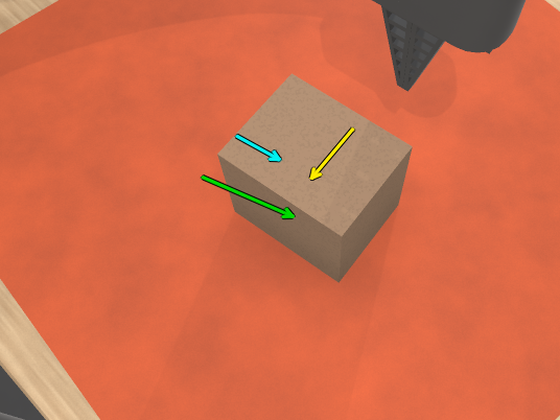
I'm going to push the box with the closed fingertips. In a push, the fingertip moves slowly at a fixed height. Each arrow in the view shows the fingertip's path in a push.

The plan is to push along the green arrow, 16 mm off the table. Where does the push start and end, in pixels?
From [202, 177] to [292, 216]

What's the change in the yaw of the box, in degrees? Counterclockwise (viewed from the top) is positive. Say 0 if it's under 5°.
29
